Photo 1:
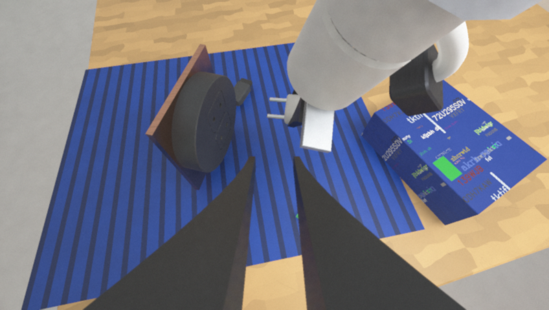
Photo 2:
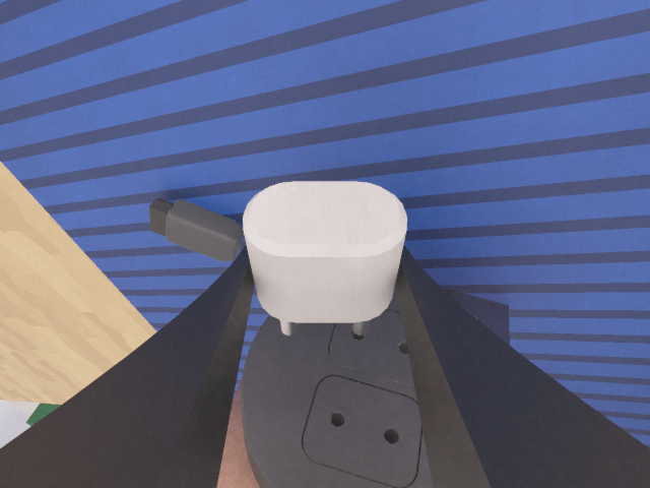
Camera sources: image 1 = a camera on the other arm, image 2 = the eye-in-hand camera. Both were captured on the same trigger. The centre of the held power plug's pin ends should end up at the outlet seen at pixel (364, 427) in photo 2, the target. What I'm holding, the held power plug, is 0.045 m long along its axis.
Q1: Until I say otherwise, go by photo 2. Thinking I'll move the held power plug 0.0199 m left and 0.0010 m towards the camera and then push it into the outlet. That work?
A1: No. That move goes the wrong way. Tilt the held power plug's rear end 5 deg right and 4 deg away from the camera, pivoting on its tip. Roll it 15 deg clockwise, as seen from its rear end. Move the held power plug 0.0199 m right and 0.0010 m towards the camera. Then slide it straight in.
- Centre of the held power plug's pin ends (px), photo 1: (268, 107)
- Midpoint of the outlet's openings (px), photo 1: (217, 112)
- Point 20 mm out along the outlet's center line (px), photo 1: (235, 115)
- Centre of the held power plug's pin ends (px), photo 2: (325, 328)
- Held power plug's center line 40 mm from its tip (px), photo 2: (325, 228)
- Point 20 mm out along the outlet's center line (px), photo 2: (375, 402)
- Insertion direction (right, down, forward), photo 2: [-0.10, 0.67, 0.73]
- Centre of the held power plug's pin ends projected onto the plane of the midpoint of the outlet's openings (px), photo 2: (310, 404)
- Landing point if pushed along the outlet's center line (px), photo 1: (224, 99)
